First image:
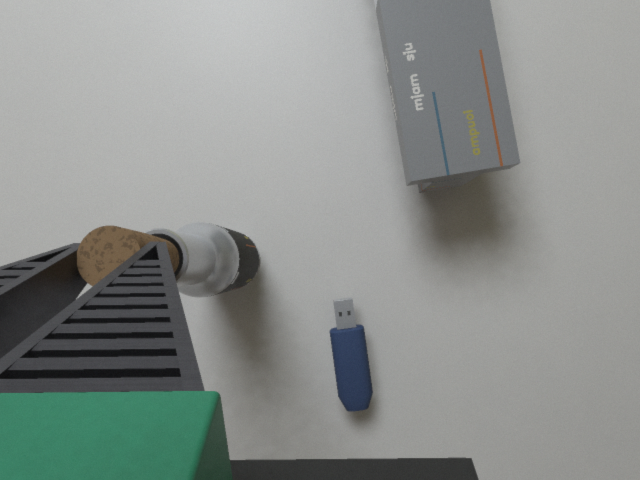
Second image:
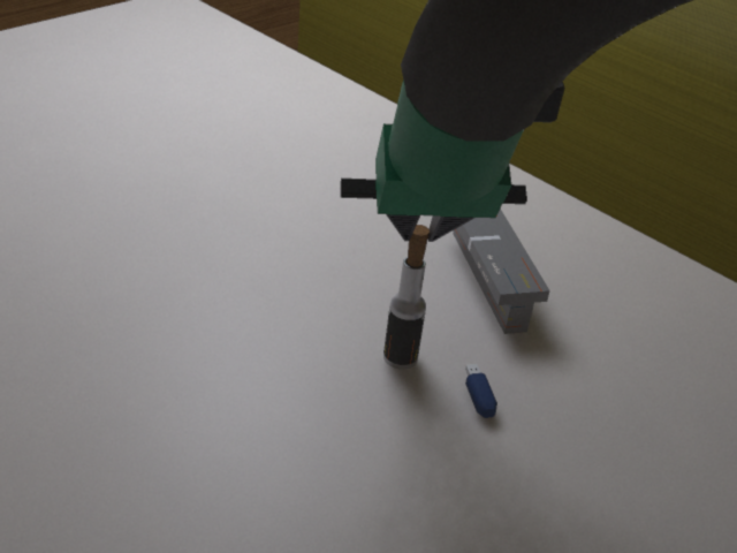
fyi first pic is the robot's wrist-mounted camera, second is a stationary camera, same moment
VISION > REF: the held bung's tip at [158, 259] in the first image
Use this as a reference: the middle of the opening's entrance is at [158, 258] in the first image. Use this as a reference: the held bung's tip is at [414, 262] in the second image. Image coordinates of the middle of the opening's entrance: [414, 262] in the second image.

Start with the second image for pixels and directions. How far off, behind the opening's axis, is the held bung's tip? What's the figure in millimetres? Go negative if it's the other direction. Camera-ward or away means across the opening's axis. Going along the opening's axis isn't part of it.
0.0
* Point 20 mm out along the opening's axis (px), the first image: [121, 258]
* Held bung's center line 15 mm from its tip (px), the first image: [133, 258]
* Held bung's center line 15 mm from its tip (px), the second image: [417, 243]
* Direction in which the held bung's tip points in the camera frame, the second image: [-0.09, 0.80, 0.60]
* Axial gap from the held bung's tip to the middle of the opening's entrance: 0.2 mm
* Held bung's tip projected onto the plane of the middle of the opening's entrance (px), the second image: [414, 262]
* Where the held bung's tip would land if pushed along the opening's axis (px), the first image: [159, 259]
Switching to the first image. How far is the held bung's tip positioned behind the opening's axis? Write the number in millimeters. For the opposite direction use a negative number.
-0.3
